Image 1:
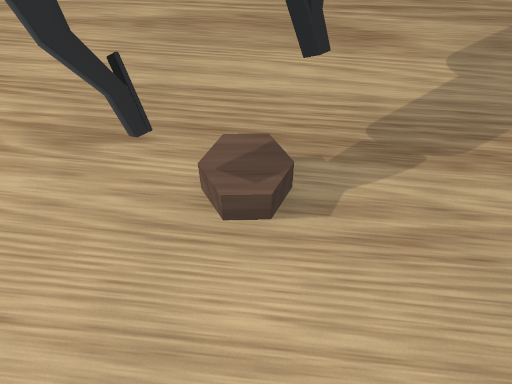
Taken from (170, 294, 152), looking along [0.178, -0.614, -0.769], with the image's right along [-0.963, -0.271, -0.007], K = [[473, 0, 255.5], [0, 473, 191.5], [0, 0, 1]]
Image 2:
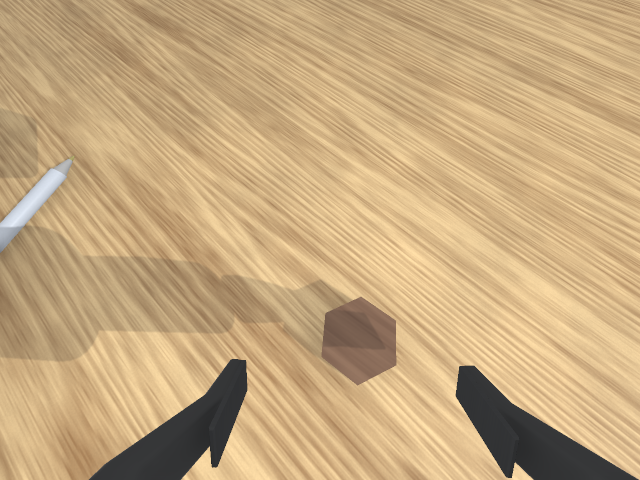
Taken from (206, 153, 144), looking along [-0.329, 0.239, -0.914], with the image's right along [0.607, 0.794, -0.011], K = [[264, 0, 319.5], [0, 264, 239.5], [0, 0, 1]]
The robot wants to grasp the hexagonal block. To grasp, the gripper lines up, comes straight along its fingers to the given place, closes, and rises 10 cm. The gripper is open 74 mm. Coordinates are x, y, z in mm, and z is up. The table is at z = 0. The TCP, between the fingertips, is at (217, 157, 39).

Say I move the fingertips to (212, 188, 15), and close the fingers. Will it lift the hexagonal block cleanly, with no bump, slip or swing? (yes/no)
yes
